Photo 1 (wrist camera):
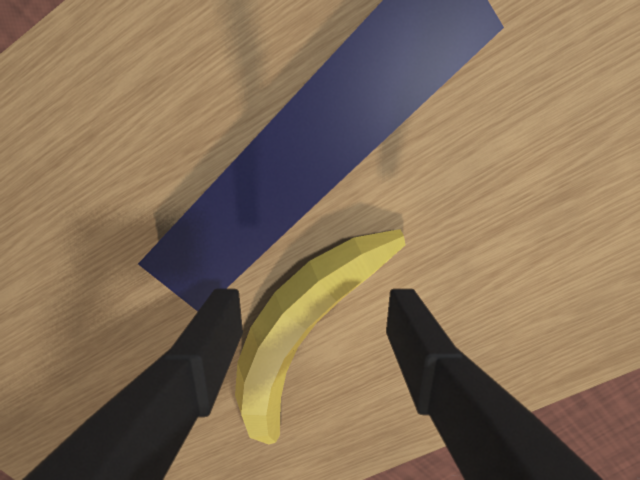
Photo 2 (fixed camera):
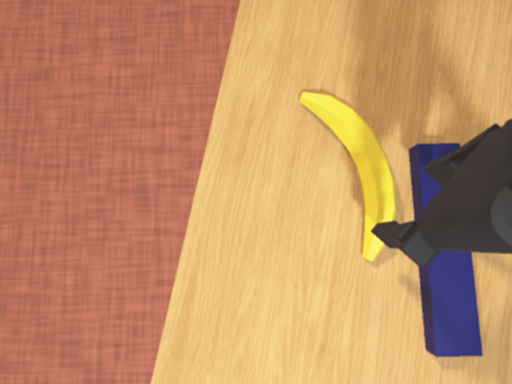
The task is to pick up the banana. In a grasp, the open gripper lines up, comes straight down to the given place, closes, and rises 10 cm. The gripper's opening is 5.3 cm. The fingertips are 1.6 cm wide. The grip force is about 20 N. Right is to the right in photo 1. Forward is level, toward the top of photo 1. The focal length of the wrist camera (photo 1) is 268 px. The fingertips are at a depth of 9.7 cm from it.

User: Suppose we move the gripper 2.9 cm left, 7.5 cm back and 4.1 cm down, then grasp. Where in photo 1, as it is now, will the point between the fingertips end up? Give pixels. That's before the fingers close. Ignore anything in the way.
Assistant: [266, 383]

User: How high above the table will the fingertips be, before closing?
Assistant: 0.8 cm

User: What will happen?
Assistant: It's held firmly, and lifts cleanly.
